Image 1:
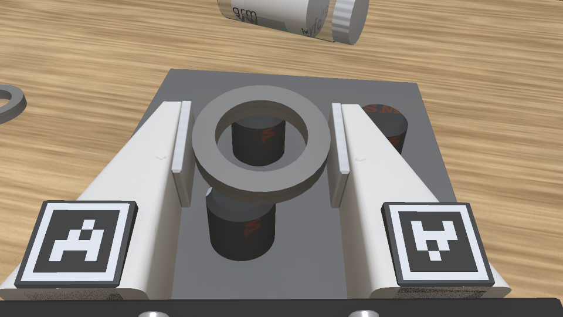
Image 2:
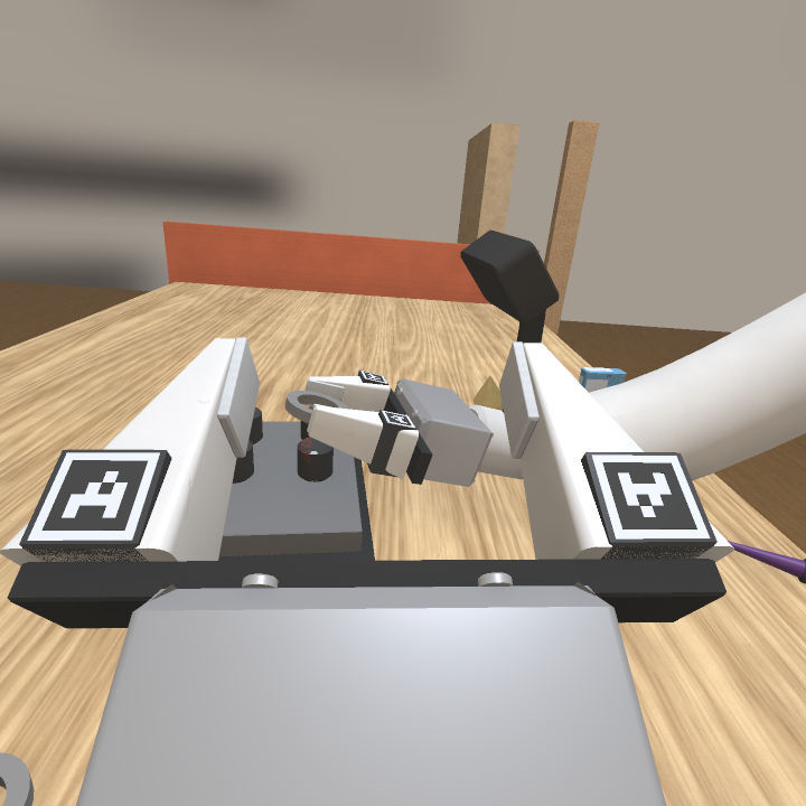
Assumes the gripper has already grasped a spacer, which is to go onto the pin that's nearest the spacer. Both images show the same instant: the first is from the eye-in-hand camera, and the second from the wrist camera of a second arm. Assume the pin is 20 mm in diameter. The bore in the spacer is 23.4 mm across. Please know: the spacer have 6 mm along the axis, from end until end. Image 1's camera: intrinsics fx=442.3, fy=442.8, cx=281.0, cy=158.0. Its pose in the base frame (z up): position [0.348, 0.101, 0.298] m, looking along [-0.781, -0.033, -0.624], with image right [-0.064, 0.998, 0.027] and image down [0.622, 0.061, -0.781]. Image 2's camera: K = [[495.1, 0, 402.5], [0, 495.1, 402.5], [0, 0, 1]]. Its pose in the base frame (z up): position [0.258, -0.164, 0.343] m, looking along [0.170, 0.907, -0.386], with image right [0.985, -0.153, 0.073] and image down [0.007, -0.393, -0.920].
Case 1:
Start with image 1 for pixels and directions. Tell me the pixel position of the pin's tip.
(240, 190)

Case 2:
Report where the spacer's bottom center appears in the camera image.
(261, 148)

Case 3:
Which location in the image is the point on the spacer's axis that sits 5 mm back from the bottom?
(261, 135)

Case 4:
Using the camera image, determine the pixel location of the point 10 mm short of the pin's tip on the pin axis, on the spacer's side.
(239, 163)

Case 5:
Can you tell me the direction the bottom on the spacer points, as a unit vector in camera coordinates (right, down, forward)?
[-0.04, 0.60, 0.80]

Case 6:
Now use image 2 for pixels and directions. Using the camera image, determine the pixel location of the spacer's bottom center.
(315, 412)

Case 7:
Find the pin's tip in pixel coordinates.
(315, 442)

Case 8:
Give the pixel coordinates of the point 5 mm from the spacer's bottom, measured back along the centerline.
(317, 404)

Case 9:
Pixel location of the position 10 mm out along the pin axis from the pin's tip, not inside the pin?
(315, 426)

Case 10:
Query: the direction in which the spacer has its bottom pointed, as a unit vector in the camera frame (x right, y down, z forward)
[-0.31, 0.90, 0.30]

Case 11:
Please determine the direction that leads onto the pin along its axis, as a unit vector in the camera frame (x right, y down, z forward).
[-0.07, 0.92, 0.39]

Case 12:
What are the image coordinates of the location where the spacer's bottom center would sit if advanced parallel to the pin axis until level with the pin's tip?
(315, 437)

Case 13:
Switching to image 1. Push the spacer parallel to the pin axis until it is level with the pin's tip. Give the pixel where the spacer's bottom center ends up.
(261, 192)

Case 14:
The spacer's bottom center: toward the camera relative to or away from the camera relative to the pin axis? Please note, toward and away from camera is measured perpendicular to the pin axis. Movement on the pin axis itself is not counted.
toward

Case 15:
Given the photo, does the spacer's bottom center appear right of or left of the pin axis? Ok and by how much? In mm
5.9 mm right

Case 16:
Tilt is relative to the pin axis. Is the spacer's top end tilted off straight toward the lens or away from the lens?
Toward the lens, 14 degrees.

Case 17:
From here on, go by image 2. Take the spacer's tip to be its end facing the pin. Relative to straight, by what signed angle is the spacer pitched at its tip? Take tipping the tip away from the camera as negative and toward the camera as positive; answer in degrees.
+2°

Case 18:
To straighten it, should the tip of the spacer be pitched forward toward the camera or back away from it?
The tip should be pitched back away from the camera.
